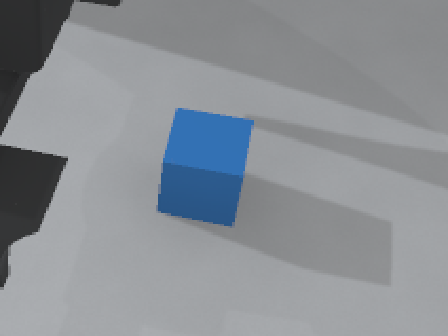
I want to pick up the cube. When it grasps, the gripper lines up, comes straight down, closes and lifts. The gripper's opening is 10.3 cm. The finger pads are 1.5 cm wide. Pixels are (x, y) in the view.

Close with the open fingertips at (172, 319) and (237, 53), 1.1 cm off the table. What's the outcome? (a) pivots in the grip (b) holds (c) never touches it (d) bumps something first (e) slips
b
